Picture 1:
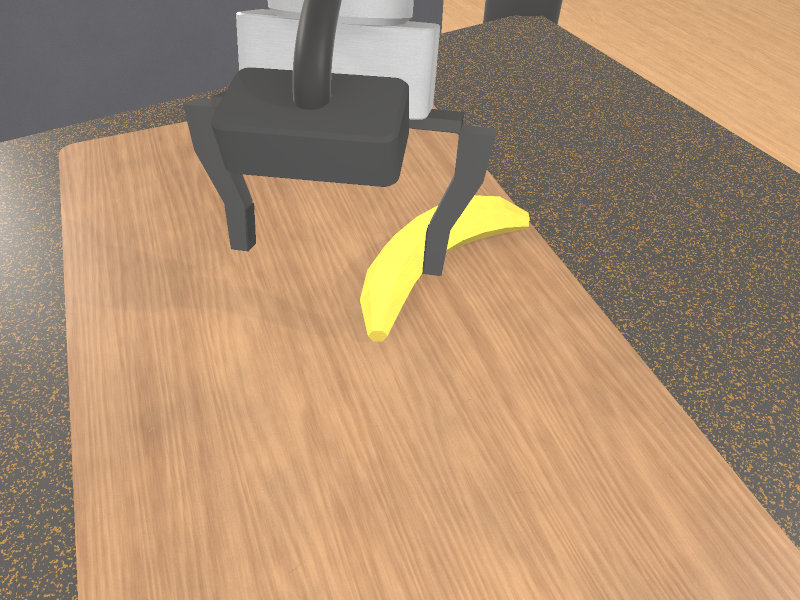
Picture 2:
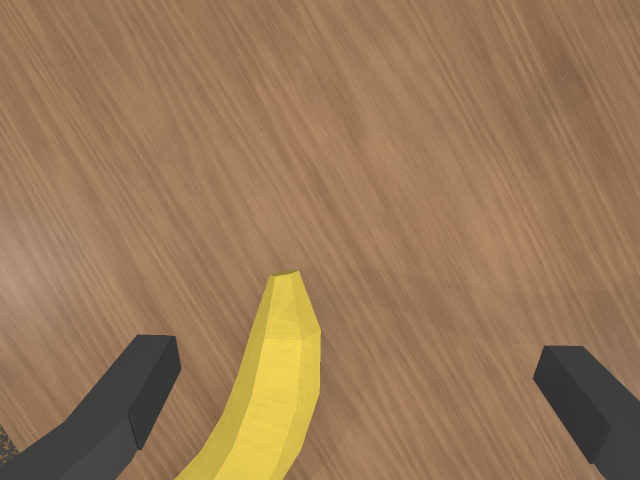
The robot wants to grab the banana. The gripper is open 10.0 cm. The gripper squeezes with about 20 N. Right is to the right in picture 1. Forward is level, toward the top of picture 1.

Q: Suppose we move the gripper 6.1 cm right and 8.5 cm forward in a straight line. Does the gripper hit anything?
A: No.
